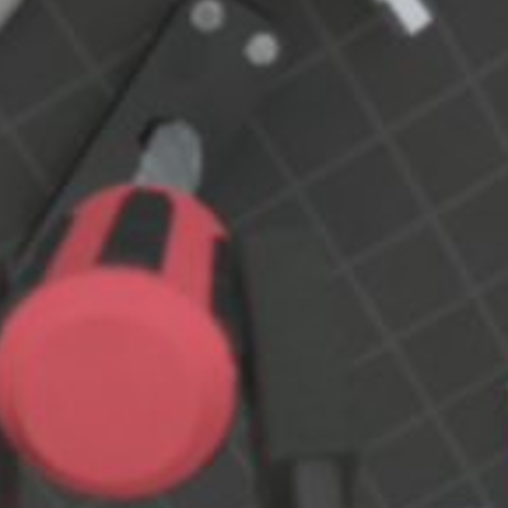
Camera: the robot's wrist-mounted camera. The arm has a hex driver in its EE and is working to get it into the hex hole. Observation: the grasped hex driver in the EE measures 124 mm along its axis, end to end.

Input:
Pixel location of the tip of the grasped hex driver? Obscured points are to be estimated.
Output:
(176, 144)

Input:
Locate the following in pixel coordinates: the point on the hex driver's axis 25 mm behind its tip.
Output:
(169, 171)

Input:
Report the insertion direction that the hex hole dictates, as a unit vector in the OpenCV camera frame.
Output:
[0.04, -0.27, 0.96]

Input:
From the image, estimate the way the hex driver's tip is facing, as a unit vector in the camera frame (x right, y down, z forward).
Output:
[0.11, -0.17, 0.98]

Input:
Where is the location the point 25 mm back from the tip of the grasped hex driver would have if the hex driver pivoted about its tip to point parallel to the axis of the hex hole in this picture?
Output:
(180, 186)

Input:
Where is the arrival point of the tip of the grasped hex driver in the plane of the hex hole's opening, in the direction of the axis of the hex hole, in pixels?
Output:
(174, 121)

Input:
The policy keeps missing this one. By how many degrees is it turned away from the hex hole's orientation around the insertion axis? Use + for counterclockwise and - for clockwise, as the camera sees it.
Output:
18°

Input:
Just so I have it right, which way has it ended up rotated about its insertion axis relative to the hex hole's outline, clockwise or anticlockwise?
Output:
Anticlockwise

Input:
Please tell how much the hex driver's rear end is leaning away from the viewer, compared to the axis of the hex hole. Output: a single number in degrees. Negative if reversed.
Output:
-6

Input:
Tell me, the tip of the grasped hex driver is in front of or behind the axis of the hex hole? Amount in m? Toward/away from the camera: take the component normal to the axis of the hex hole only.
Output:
0.0037 m in front
